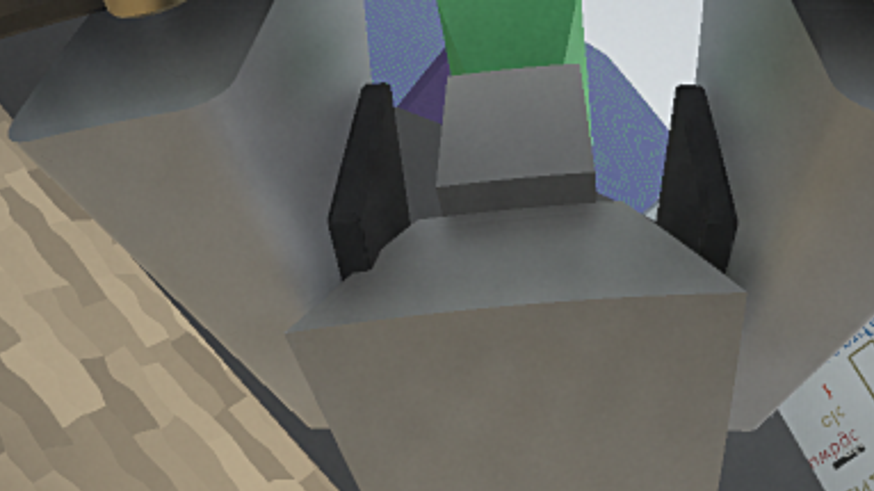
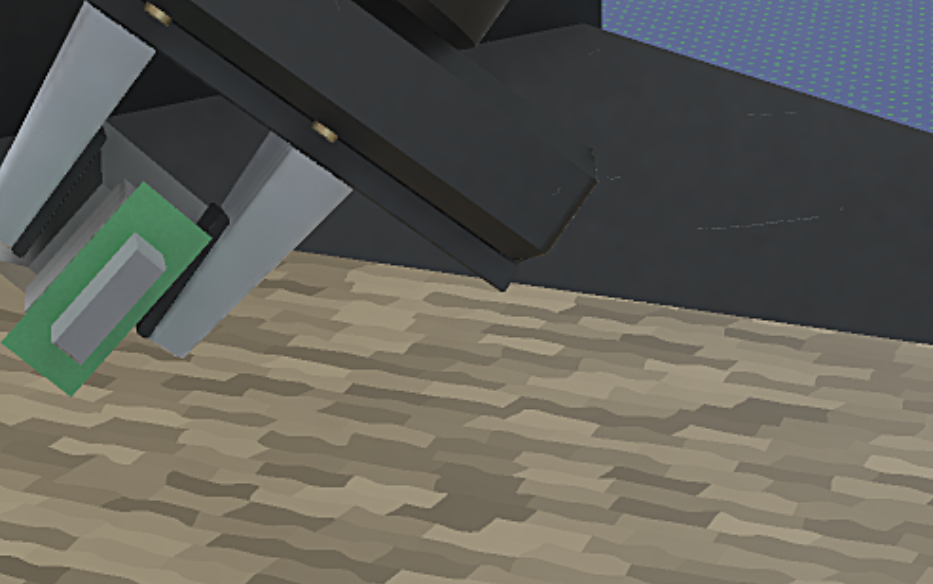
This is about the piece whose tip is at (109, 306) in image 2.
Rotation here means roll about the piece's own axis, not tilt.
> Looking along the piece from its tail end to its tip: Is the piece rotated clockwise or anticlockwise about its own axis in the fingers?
anticlockwise

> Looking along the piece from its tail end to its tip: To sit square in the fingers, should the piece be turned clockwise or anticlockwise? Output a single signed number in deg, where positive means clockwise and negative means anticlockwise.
5.9

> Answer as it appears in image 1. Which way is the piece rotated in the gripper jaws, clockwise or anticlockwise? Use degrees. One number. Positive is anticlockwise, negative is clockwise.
5.9

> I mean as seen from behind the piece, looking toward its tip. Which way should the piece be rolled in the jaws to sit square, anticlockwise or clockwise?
clockwise
